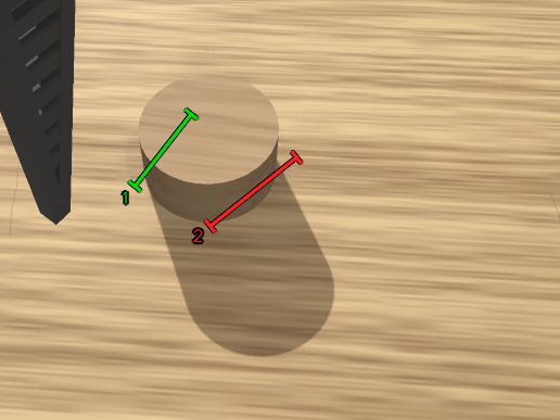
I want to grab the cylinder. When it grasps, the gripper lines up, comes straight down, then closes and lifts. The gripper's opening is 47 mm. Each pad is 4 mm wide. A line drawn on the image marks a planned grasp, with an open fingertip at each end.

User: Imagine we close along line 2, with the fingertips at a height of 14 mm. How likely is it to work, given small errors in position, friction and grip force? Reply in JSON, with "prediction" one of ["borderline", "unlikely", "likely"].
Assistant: {"prediction": "unlikely"}
